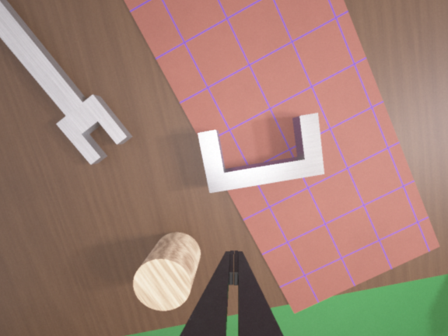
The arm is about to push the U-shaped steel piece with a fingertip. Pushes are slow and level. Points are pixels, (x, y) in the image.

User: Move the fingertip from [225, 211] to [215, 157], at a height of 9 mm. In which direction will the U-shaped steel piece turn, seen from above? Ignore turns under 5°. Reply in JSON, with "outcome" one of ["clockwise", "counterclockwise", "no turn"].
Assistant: {"outcome": "clockwise"}
